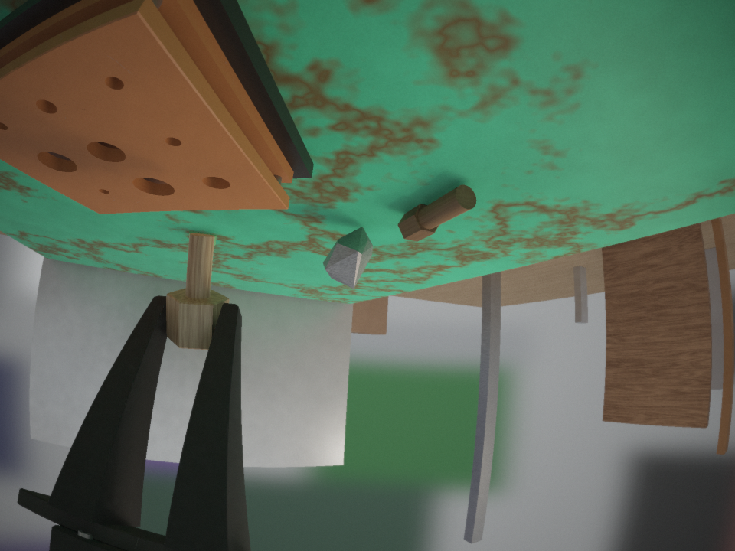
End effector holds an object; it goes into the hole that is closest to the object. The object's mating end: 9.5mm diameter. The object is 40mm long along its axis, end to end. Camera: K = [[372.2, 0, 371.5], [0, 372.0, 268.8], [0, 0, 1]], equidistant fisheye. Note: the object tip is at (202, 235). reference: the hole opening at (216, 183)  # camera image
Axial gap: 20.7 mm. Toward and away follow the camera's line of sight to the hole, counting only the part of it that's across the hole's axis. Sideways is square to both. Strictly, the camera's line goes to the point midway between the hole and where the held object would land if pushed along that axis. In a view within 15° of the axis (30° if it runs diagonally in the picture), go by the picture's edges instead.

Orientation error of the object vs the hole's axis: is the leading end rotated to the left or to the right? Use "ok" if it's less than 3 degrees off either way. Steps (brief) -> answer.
Leading end at (202, 235)
30 mm back along its center line: (197, 314)
If it were straight, that would be at (190, 318)
The difference has a component of 6.3 px to the right
At about 2.68 px/mm, that's 6.3 / 2.68 = 2.4 mm
Its back end leans asin(2.4 / 30) = 5° that way, so its leading end points to the left
Answer: Left
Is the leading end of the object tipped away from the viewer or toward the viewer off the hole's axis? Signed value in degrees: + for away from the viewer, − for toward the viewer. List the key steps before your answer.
If it were straight, the object would be seen about 76° from end-on
It's seen about 96° from end-on
Its back end leans 96 - 76 = 20° away from the viewer, so its leading end points toward the viewer
Answer: -20
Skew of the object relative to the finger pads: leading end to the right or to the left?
Right
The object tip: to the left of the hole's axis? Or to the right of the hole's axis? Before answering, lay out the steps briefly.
Leading end at (202, 235), hole at (216, 183)
Gap along the axis ≈ 20.7 mm
Pushed straight in, it lands at (212, 182)
Its miss has a component of 3.5 px to the left
Scale that way ≈ 2.57 px/mm
Offset = 3.5 / 2.57 = 1.4 mm
Answer: Left
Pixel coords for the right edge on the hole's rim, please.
(230, 185)
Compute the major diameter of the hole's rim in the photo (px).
28 px
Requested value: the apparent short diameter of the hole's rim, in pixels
11 px
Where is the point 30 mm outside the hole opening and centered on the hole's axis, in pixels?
(201, 260)
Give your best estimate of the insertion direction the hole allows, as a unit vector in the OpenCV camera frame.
[0.06, -0.98, 0.21]
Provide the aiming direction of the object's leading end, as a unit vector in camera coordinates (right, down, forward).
[0.15, -0.98, -0.14]
